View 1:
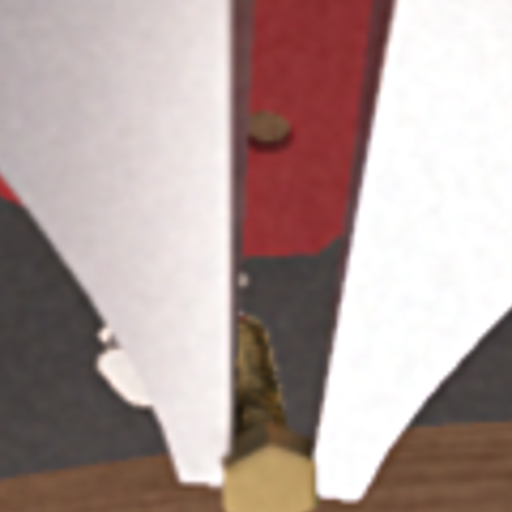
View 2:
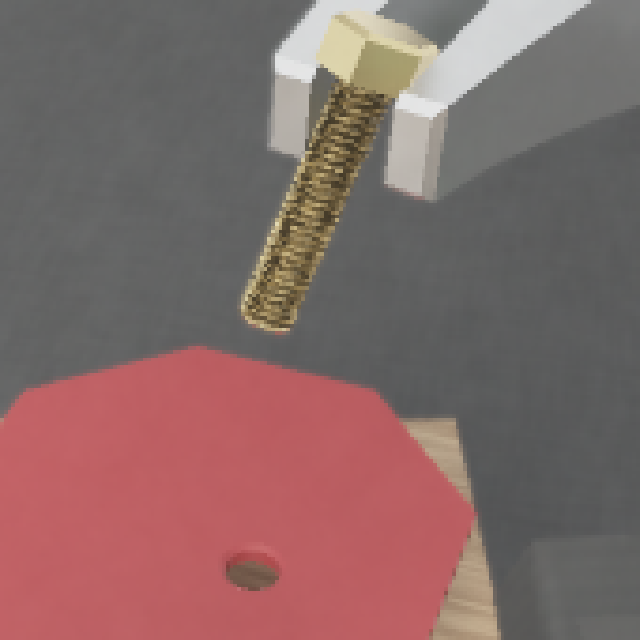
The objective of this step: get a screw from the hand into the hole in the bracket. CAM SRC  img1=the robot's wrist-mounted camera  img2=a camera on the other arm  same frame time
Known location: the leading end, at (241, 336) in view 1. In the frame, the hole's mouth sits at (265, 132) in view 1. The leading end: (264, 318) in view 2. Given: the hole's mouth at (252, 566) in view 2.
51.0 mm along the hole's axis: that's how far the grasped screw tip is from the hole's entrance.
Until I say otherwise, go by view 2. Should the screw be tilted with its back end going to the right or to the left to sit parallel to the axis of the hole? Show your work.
Leading end at (264, 318)
30 mm back along its center line: (351, 115)
If it were straight, that would be at (278, 121)
The difference has a component of 73.8 px to the right
At about 8.03 px/mm, that's 73.8 / 8.03 = 9.2 mm
Its back end leans asin(9.2 / 30) = 18° that way, so its leading end points to the left
=> left
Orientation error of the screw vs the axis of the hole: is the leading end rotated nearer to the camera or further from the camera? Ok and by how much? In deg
13° nearer
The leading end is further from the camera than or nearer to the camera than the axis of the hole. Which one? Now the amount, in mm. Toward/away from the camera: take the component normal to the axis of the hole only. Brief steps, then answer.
View 2: leading end at (264, 318), hole at (252, 566)
View 1: leading end at (241, 336), hole at (265, 132)
Let g be the gap along the axis, d the offset away from view 2's camera, and s the offset to the right in view 2
s ≈ -0.8 mm
In view 2 it looks 34.4 mm out along the axis: 0.7 g + 0.72 d = 34.4
In view 1 it looks 33.2 mm out along the axis: 0.62 g - 0.67 d - 0.41 s = 33.2
Solving: g = 51.0 mm, d = -1.8 mm
=> 1.8 mm nearer
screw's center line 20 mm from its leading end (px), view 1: (255, 403)
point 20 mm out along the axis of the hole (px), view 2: (259, 476)
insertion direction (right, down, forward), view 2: [0.04, 0.72, 0.69]
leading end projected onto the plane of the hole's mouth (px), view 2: (247, 574)
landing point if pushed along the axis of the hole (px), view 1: (265, 140)
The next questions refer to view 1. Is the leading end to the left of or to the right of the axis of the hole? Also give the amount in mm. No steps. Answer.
0.2 mm right
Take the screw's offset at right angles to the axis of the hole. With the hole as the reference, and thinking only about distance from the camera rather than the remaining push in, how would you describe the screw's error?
Further from the camera than the target
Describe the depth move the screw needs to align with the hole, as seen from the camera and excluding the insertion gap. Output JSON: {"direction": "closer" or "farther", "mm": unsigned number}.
{"direction": "closer", "mm": 1.9}
